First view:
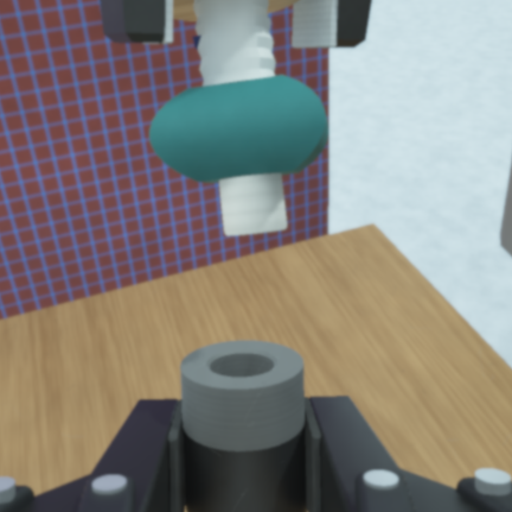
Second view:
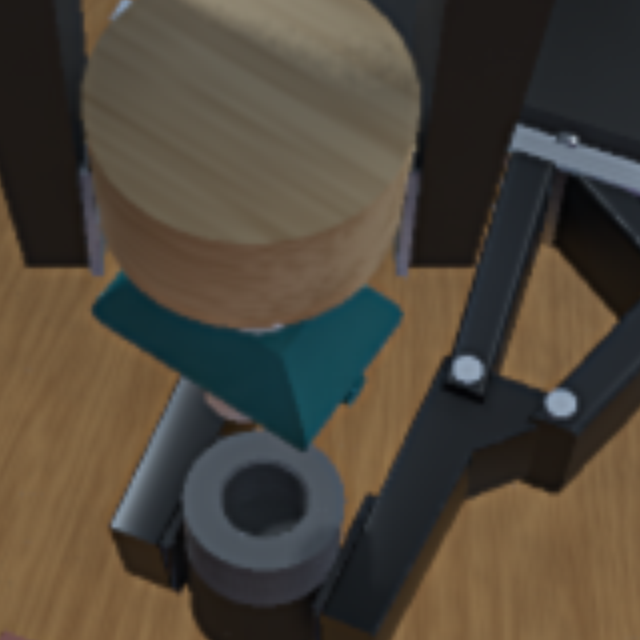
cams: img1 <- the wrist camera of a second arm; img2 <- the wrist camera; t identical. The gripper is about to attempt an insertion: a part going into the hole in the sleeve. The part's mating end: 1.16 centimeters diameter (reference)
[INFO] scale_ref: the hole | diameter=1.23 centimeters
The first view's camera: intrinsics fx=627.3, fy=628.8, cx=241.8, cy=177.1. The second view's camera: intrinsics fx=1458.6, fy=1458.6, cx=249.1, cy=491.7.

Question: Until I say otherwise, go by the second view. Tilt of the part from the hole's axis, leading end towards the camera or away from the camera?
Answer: Away
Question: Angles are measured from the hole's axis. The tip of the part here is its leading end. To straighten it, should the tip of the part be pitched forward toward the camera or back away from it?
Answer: The tip should be pitched forward toward the camera.
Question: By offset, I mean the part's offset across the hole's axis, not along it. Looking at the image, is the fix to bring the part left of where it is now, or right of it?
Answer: The fix is to bring it right.
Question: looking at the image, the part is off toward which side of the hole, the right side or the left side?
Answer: the left side
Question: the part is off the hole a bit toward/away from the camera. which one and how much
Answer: away, 2.3 mm
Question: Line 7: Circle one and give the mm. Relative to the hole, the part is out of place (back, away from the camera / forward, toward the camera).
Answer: Back, away from the camera, 2.3 mm
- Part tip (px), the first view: (256, 232)
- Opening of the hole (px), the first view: (241, 362)
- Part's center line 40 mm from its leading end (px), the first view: (232, 18)
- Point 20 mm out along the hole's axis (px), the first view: (238, 258)
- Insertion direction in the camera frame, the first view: [0.03, 0.99, 0.10]
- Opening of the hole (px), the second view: (264, 498)
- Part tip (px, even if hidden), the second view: (246, 383)
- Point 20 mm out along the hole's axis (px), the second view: (265, 420)
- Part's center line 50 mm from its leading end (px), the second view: (249, 160)
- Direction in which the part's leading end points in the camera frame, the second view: [-0.01, 0.36, 0.93]
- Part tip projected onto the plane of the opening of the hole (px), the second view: (245, 484)
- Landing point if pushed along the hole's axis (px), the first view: (259, 363)
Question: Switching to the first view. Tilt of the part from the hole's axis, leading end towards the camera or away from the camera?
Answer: Towards
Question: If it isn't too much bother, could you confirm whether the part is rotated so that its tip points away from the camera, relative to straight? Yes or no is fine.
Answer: No
